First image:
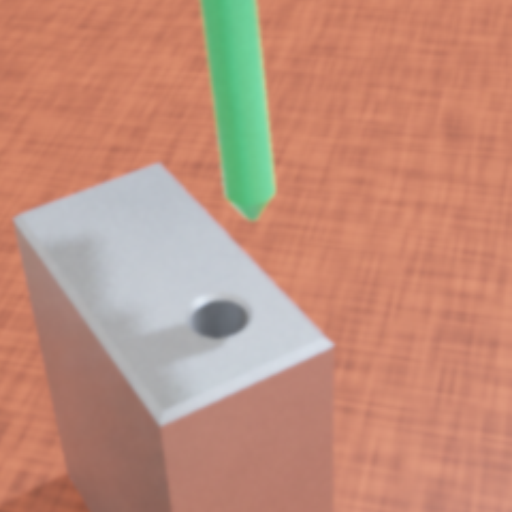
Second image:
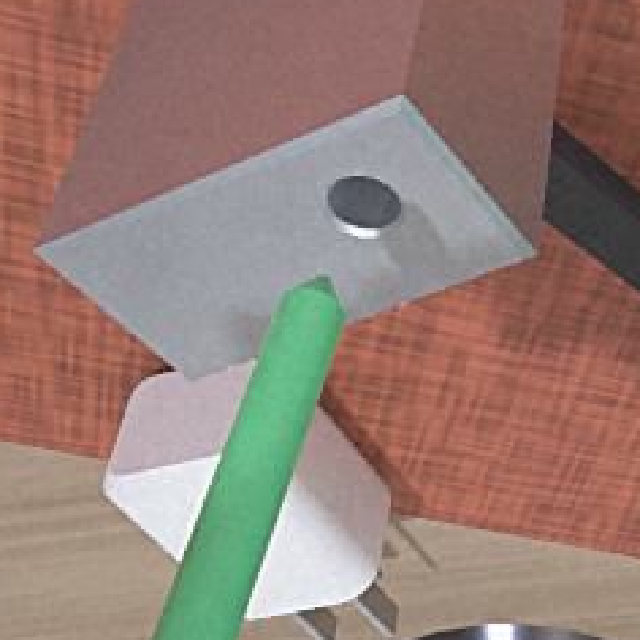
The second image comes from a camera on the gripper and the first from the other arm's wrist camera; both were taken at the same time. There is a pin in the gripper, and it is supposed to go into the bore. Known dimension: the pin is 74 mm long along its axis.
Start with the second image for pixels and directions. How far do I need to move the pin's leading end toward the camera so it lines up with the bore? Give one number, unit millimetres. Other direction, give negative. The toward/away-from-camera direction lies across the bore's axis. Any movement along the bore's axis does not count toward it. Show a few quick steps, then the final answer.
The second image: tip at (323, 279), bore at (363, 207)
The first image: tip at (252, 218), bore at (219, 315)
Let g be the gap along the axis, d the offset away from the second image's camera, and s the offset to the right in the second image
s ≈ -2.1 mm
In the second image it looks 7.2 mm out along the axis: 0.71 g + 0.7 d + 0.01 s = 7.2
In the first image it looks 4.9 mm across the axis (right is positive): -0.94 d - 0.33 s = 4.9
Solving: g = 14.6 mm, d = -4.5 mm
=> -4.5

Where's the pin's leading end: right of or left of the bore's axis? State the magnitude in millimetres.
Left, 2.1 mm

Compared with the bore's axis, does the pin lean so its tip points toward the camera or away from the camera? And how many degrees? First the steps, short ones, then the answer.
If it were straight, the pin would be seen about 48° from end-on
It's seen about 53° from end-on
Its tail end leans 53 - 48 = 5° away from the camera, so its tip points toward the camera
=> Toward, 5°

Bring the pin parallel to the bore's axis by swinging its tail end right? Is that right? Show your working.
Tip at (323, 279)
30 mm back along its center line: (220, 568)
If it were straight, that would be at (257, 560)
The difference has a component of 35.4 px left
At about 13.42 px/mm, that's 35.4 / 13.42 = 2.6 mm
Its tail end leans asin(2.6 / 30) = 5° that way, so its tip points right
=> Yes
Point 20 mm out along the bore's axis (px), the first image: (208, 186)
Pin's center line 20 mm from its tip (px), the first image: (235, 63)
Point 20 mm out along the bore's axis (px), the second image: (329, 360)
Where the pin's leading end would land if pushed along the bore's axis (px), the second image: (349, 170)
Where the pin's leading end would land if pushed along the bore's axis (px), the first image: (257, 309)
